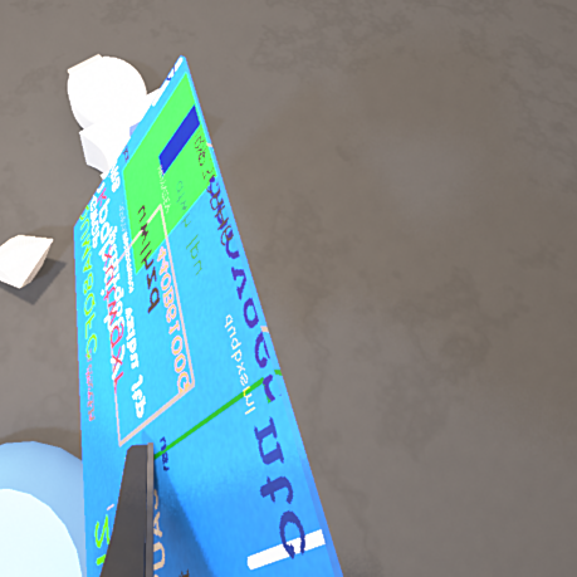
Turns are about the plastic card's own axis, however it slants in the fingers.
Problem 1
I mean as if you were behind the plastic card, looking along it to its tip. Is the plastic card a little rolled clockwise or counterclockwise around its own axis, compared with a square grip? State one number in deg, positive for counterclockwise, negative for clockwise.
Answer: -28
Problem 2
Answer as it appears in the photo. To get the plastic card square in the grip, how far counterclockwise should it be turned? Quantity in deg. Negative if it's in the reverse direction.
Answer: 28
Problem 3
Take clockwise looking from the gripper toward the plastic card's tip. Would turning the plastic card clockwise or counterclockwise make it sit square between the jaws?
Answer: Counterclockwise
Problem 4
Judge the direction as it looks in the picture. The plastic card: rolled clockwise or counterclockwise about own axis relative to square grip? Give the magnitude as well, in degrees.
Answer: Clockwise, 28 deg
